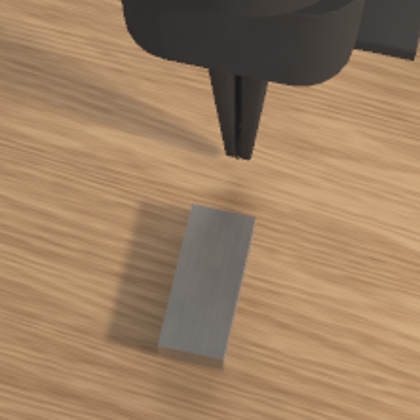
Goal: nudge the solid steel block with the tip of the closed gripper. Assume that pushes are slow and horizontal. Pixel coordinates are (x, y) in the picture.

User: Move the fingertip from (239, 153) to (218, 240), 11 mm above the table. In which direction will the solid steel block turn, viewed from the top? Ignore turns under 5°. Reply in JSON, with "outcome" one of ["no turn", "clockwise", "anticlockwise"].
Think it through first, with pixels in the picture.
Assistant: In the picture, it goes mostly down.
The center of mass is at (207, 287).
The push's line passes through the center of mass.
Pushing down, through the center of mass, slides it with almost no turn.
Answer: {"outcome": "no turn"}
